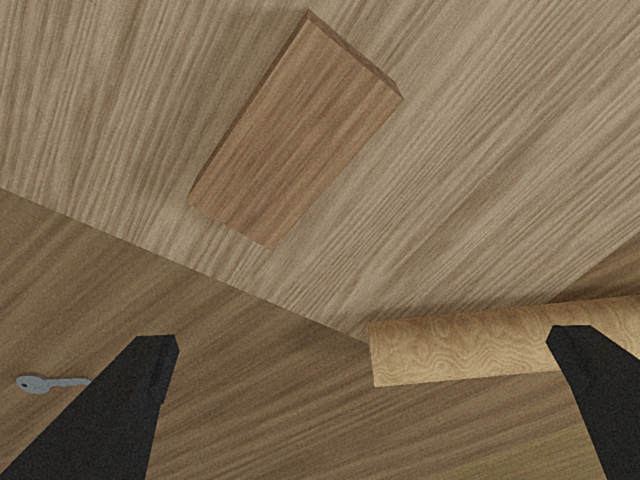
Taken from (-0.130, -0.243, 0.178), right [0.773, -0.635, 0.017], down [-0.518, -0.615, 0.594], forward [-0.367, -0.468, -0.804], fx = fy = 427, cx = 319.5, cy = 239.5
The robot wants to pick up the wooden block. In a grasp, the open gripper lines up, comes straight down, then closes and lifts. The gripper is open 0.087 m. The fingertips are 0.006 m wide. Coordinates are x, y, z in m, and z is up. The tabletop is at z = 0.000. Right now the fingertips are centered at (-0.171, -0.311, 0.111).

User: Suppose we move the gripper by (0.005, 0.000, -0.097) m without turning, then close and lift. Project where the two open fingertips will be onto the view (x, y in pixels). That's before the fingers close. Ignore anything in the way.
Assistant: (245, 151) and (455, 146)

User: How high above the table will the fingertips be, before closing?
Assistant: 0.014 m

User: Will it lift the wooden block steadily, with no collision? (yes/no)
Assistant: no

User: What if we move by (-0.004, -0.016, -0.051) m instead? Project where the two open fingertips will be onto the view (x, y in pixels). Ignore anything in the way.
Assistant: (244, 255) and (491, 249)

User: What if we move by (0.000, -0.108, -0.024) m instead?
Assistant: (406, 431) and (625, 425)

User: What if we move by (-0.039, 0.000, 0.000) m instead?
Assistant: (83, 404) and (408, 396)

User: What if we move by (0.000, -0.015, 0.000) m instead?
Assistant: (224, 371) and (570, 362)
